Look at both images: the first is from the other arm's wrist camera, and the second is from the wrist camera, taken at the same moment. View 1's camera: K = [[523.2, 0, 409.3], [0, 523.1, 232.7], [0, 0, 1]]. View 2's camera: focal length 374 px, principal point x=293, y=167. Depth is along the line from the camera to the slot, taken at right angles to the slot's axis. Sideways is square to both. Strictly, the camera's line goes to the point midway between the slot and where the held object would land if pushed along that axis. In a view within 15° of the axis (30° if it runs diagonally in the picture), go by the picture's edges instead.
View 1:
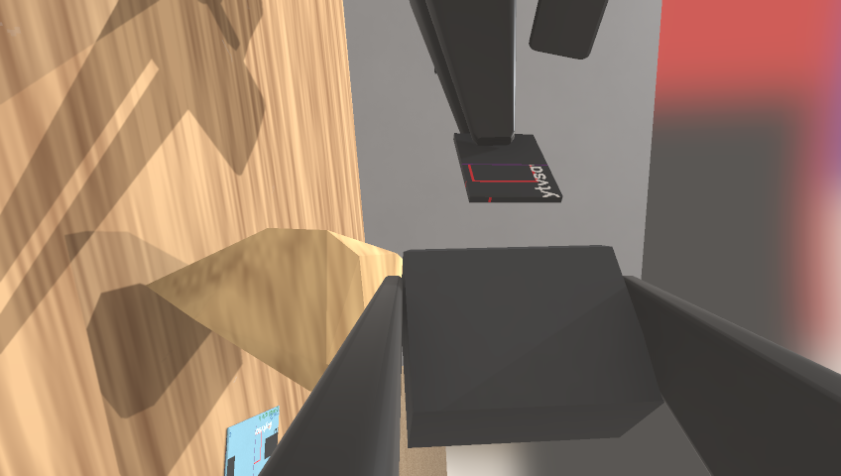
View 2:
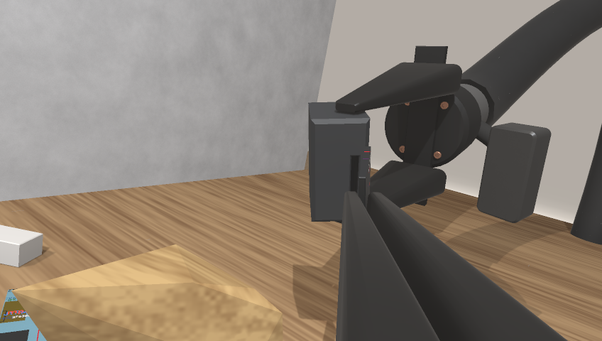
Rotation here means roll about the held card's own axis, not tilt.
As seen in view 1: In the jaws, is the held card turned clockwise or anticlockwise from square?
clockwise

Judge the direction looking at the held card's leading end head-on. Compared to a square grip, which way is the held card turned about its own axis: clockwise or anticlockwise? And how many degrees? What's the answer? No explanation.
4.9° clockwise

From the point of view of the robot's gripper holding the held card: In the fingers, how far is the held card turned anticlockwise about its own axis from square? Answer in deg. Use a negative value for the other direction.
4.9

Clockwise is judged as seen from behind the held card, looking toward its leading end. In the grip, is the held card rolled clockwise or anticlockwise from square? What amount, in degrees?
4.9° anticlockwise
